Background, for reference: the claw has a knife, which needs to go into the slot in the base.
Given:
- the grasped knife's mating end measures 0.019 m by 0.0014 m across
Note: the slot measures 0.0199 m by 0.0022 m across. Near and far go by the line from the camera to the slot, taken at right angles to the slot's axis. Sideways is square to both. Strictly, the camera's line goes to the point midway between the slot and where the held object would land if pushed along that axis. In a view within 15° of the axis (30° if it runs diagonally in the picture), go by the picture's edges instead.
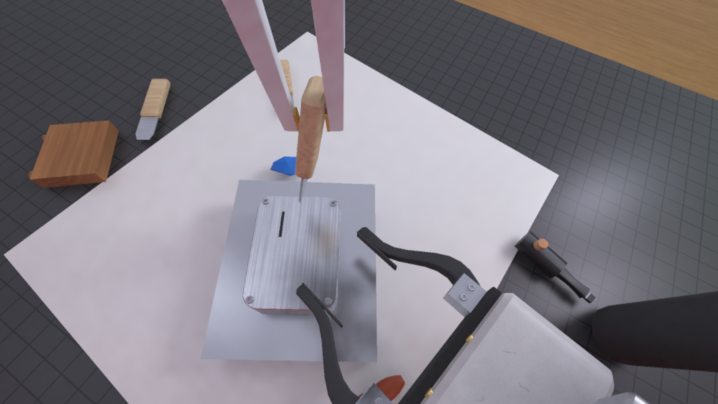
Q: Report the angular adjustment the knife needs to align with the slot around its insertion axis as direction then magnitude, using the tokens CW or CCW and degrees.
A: CCW 9
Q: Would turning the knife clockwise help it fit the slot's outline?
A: No.
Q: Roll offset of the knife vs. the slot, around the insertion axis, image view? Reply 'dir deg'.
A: cw 9
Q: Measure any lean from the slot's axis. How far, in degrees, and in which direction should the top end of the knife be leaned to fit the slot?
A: 11° to the left
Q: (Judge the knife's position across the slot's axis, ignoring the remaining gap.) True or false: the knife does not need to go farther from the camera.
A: True
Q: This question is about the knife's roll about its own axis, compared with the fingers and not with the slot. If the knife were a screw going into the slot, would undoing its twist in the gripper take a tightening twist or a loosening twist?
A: It would take a loosening twist of 9 degrees.
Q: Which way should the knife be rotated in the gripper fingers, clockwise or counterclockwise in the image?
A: Counterclockwise
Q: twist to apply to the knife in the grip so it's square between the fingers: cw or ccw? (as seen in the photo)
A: ccw
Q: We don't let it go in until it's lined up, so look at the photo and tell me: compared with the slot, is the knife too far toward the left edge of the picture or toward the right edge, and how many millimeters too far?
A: Toward the right edge, 20 mm
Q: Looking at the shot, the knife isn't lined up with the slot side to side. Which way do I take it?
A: Left
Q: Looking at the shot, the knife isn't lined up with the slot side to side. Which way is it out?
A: Right
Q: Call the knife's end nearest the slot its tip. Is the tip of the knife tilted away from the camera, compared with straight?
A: No
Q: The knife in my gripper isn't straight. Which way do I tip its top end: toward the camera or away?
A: Toward the camera.
